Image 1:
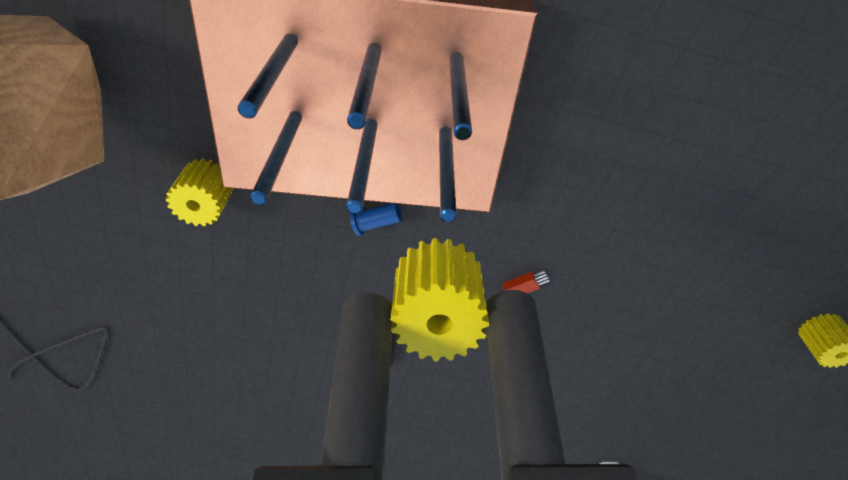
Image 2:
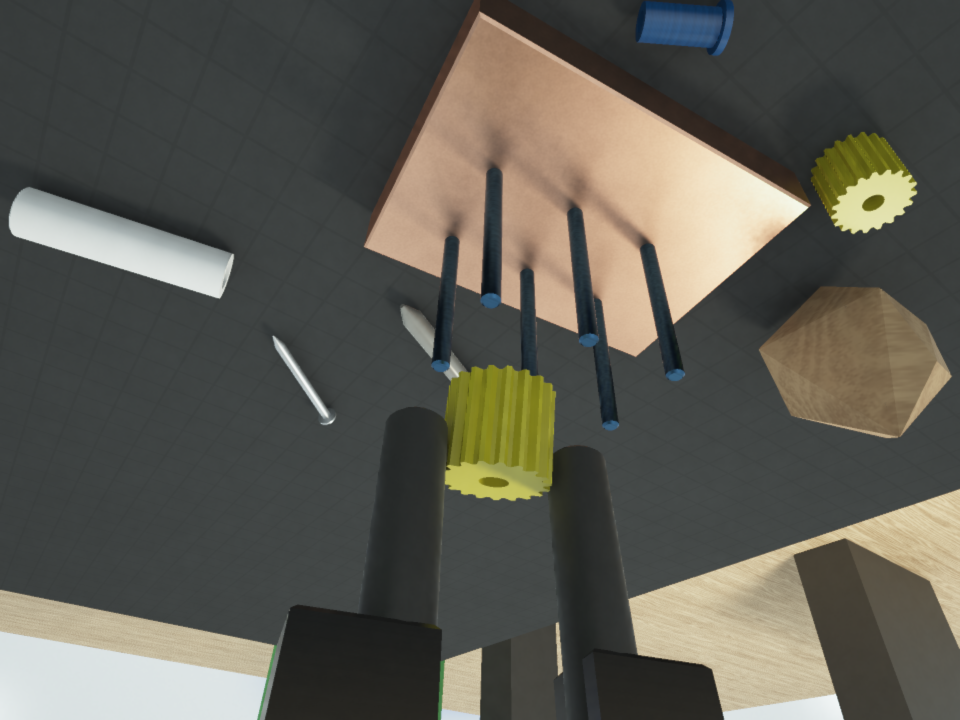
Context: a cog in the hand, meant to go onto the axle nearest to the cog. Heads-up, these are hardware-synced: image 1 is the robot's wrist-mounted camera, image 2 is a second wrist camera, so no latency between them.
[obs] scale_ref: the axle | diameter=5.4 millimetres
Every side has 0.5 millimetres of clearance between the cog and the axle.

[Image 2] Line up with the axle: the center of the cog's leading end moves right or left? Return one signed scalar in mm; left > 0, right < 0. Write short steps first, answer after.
Leading end at (502, 391), axle at (490, 302)
Gap along the axis ≈ 27.2 mm
Pushed straight on, it lands at (502, 307)
Its miss has a component of 12.0 px right
Scale that way ≈ 3.88 px/mm
Offset = 12.0 / 3.88 = 3.1 mm
Answer: 3.1

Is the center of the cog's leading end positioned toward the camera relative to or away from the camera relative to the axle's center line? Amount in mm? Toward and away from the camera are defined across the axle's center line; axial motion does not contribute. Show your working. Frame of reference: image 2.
Image 2: leading end at (502, 391), axle at (490, 302)
Image 1: leading end at (438, 275), axle at (448, 217)
Let g be the gap along the axis, d the offset away from image 2's camera, and s the offset to the right in image 2
s ≈ 3.1 mm
In image 2 it looks 20.2 mm out along the axis: 0.71 g + 0.71 d - 0.01 s = 20.2
In image 1 it looks 16.4 mm out along the axis: 0.61 g - 0.75 d + 0.26 s = 16.4
Solving: g = 27.2 mm, d = 1.3 mm
Answer: away, 1.3 mm

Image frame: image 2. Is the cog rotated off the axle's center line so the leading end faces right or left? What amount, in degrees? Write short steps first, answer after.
Leading end at (502, 391)
20 mm back along its center line: (494, 474)
If it were straight, that would be at (501, 468)
The difference has a component of 6.5 px left
At about 4.74 px/mm, that's 6.5 / 4.74 = 1.4 mm
Its rear end leans asin(1.4 / 20) = 4° that way, so its leading end points right
Answer: right, 4 degrees

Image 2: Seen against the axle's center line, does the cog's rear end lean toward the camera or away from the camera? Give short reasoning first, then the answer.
If it were straight, the cog would be seen about 53° from end-on
It's seen about 63° from end-on
Its rear end leans 63 - 53 = 10° away from the camera, so its leading end points toward the camera
Answer: away
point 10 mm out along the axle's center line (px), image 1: (449, 236)
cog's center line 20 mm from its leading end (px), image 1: (439, 320)
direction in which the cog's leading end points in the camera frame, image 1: [0.01, -0.49, 0.87]
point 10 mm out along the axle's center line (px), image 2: (490, 331)
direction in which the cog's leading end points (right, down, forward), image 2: [0.10, -0.86, 0.50]
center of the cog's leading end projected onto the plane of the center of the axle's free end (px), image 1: (438, 216)

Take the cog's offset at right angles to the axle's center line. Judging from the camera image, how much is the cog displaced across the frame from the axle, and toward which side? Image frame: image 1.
3.4 mm toward the left

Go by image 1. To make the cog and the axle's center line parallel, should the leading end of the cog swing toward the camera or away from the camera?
toward

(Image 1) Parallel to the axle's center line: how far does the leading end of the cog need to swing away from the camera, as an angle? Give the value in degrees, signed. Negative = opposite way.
-10
